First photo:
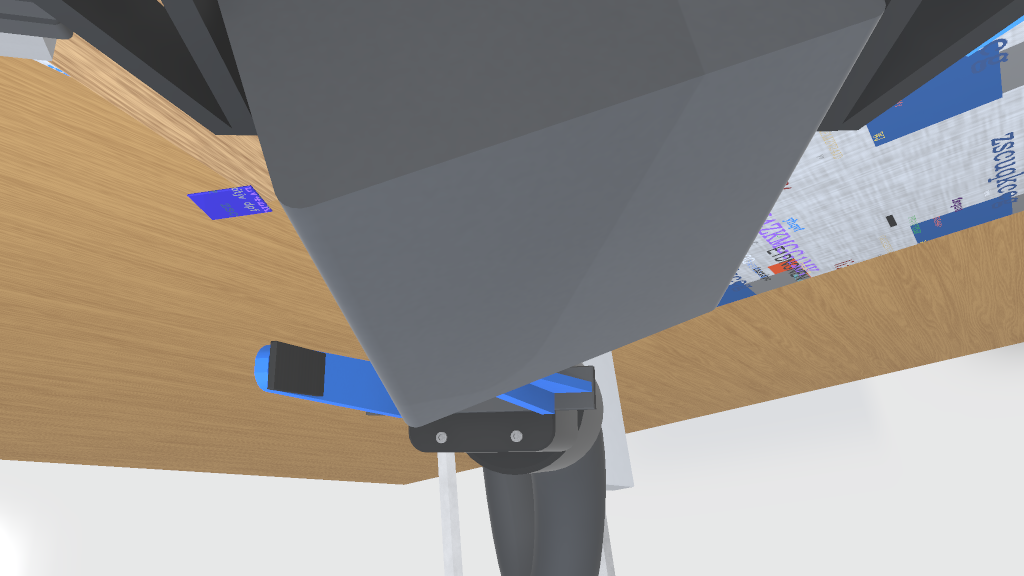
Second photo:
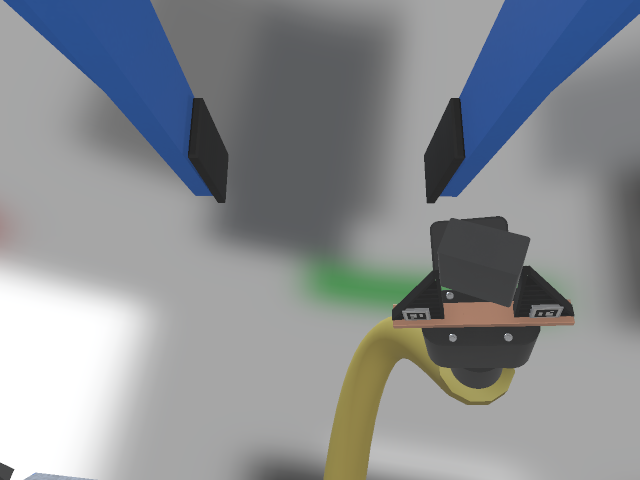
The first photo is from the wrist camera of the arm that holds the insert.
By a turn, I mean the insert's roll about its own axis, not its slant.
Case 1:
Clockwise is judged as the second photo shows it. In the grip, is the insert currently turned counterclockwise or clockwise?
clockwise
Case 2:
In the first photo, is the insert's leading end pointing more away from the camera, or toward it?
away
